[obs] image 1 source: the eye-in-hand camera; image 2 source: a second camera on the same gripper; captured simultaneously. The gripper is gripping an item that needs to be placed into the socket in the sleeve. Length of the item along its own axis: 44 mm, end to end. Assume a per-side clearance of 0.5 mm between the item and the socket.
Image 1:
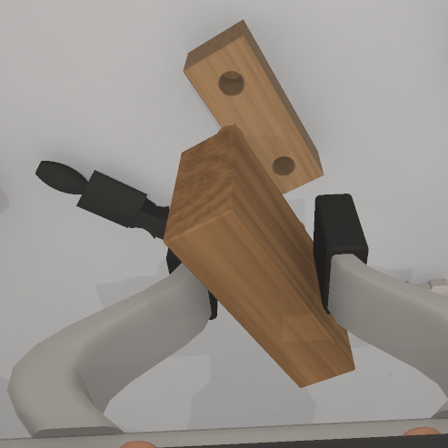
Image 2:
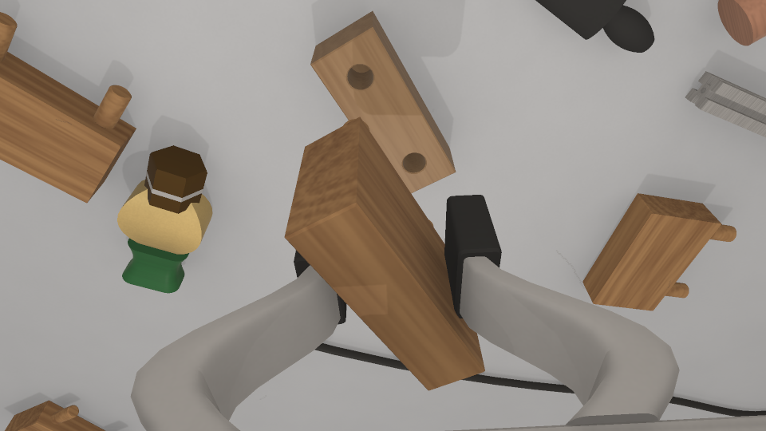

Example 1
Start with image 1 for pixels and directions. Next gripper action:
It's lined up and straight, so guide it straight in.
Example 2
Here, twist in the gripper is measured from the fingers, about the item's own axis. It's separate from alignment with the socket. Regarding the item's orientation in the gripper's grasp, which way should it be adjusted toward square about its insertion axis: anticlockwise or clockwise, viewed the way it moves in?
Clockwise
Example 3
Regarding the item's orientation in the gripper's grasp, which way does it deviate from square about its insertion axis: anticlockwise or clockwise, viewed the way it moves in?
Anticlockwise
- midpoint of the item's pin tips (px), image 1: (264, 185)
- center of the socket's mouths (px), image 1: (259, 128)
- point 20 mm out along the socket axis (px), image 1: (261, 160)
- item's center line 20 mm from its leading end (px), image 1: (267, 234)
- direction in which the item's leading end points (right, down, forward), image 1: [-0.03, -0.61, 0.79]
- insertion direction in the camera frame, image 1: [-0.03, -0.61, 0.79]
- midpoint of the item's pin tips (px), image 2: (390, 182)
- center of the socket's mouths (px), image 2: (389, 123)
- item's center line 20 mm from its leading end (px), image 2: (393, 231)
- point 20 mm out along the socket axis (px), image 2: (391, 155)
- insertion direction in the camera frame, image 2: [-0.03, -0.61, 0.79]
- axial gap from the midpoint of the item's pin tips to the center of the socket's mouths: 33 mm
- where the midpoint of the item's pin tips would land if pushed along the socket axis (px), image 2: (387, 123)
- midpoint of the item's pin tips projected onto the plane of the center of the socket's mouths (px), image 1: (260, 128)
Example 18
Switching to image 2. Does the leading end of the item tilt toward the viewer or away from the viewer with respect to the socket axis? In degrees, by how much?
0°
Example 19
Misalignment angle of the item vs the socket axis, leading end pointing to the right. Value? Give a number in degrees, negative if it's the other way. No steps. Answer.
0
